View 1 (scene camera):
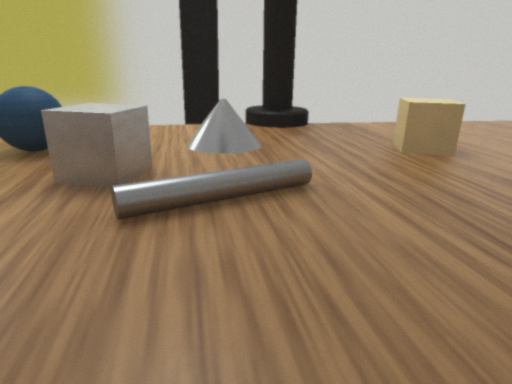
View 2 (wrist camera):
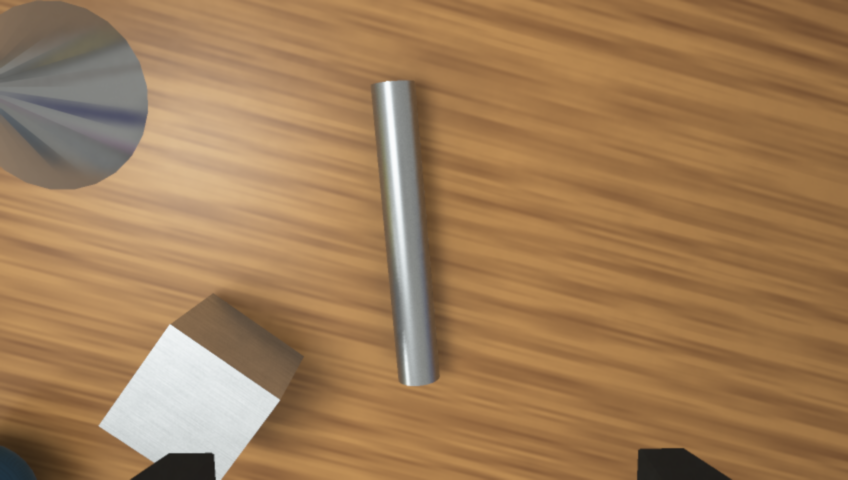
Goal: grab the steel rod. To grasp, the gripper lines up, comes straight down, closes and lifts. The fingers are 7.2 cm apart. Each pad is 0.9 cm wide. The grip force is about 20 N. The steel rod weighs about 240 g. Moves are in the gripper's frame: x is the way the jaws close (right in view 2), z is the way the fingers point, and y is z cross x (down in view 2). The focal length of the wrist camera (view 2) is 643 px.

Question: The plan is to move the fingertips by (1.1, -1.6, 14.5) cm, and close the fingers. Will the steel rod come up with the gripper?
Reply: No.
